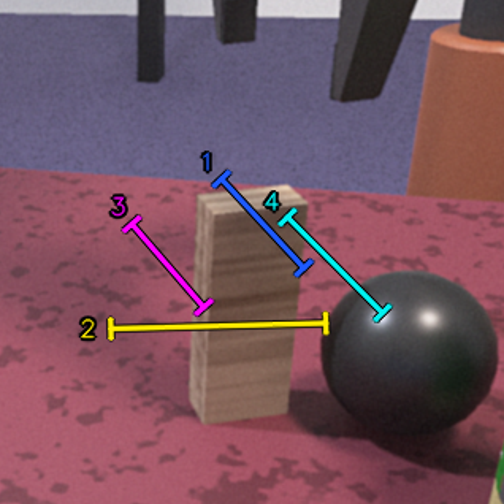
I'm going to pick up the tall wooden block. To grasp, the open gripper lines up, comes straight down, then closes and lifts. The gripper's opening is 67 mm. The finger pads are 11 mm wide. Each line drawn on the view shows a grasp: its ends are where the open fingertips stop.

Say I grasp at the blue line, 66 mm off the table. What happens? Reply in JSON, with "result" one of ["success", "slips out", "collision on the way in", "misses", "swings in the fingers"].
{"result": "success"}
